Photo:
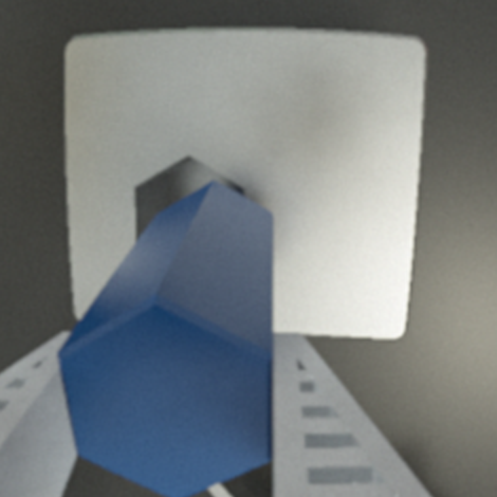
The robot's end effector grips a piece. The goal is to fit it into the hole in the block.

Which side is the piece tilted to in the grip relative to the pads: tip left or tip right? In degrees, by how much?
0°

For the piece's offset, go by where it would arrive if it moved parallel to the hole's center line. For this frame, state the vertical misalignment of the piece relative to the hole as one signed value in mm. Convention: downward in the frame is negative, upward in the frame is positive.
-5.6 mm

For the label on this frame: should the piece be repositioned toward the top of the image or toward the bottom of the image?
Top

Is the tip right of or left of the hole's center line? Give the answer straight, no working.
right

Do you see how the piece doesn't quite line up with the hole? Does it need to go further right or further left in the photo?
It needs to go further left.

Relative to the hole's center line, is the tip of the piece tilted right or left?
left

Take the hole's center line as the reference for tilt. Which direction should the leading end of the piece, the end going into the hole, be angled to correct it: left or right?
right

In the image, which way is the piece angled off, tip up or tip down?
Tip up

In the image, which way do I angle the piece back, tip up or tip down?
Tip down
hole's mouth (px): (188, 219)
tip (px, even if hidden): (216, 244)
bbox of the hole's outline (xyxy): [134, 158, 244, 277]
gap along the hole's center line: 8.7 mm
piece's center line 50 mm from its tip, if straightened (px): (174, 297)
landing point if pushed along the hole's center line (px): (220, 238)
